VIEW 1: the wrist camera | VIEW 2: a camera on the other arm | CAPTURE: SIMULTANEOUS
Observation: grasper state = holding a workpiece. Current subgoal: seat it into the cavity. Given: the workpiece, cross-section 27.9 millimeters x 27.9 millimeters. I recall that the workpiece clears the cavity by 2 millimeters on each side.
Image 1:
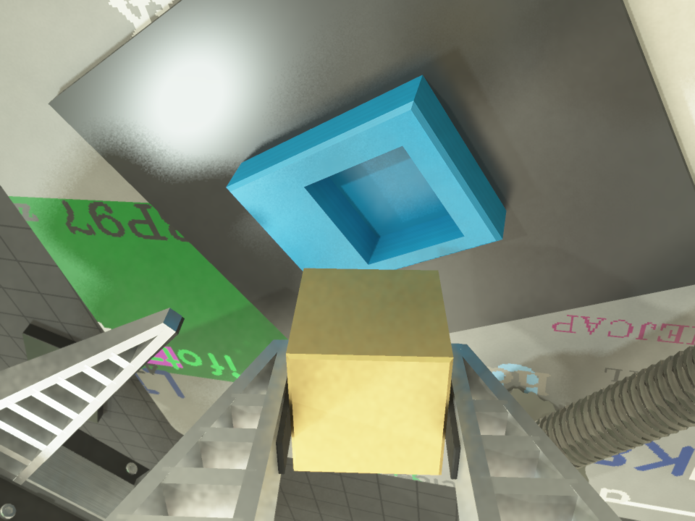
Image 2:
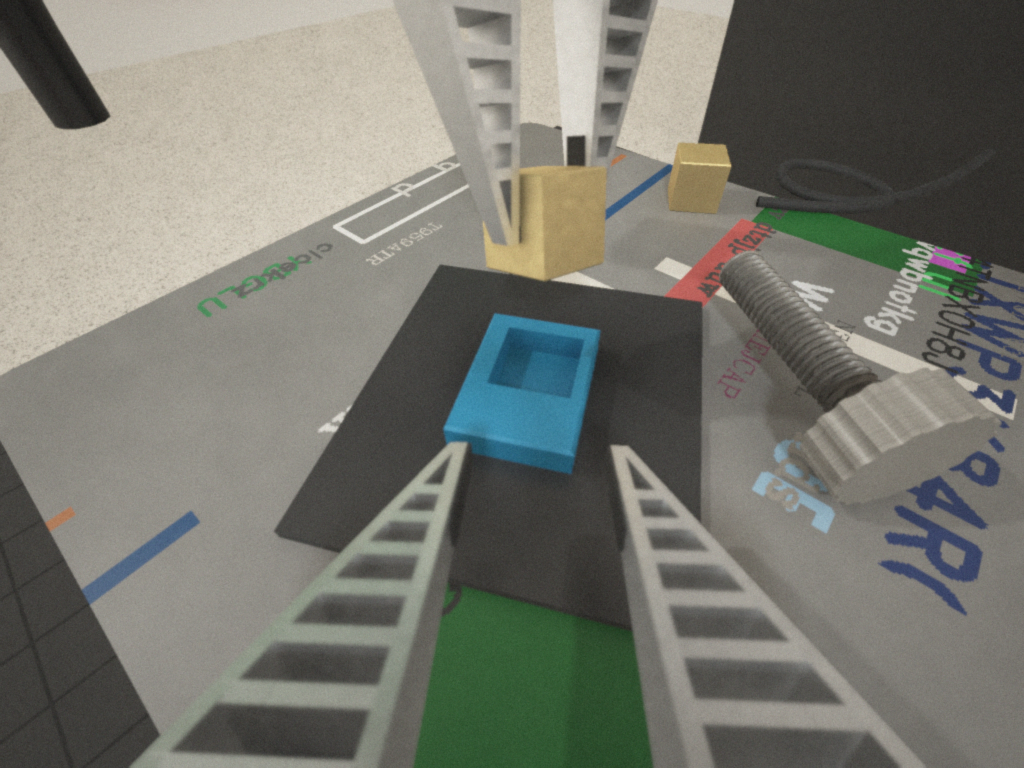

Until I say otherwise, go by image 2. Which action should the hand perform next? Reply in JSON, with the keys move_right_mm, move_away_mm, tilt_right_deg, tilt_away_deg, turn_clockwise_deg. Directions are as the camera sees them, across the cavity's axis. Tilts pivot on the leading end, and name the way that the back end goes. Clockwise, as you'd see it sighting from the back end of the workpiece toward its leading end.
{"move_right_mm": -2.0, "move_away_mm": -6.2, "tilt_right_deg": 3, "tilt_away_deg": -21, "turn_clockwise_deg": -33}

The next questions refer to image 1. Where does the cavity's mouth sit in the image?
(383, 211)

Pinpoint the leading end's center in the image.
(369, 322)

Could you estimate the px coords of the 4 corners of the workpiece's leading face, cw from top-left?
(307, 269), (434, 271), (427, 371), (311, 368)

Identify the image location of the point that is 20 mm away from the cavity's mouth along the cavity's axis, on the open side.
(365, 264)

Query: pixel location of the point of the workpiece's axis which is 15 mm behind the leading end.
(369, 366)

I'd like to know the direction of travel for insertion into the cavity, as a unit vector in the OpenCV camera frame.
[0.26, -0.71, 0.66]

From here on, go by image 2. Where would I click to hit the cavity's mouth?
(537, 360)

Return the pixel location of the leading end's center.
(544, 266)

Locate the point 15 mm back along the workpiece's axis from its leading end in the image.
(543, 219)

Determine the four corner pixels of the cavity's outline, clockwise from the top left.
(509, 327), (584, 339), (570, 398), (486, 382)

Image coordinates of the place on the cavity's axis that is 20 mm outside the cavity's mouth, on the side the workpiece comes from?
(538, 321)

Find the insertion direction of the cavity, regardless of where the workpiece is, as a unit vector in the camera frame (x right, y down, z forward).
[0.02, 0.66, 0.75]

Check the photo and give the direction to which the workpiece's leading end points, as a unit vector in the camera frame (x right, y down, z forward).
[0.05, 0.89, 0.46]

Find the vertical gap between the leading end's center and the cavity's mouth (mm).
39

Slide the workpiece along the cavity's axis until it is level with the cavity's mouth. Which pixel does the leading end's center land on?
(542, 349)

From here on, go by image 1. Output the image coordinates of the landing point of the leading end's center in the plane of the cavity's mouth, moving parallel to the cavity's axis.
(405, 206)

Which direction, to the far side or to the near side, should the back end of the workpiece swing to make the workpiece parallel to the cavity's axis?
far side

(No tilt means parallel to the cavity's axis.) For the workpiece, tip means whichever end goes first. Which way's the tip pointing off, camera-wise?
Away from the camera.
